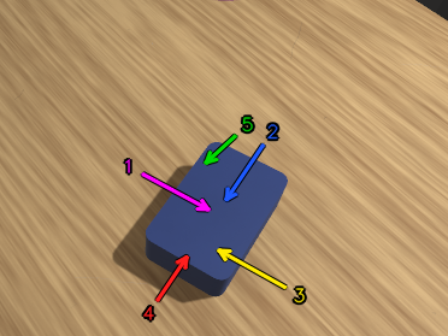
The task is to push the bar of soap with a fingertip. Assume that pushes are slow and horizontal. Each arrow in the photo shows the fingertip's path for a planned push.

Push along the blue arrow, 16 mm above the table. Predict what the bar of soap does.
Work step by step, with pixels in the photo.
The push goes from [262, 145] to [226, 199].
In the photo, it goes mostly down.
The center of mass is at [216, 216].
The push's line passes through the center of mass.
Pushing down, through the center of mass, slides it with almost no turn.
Answer: It slides along with almost no turn.
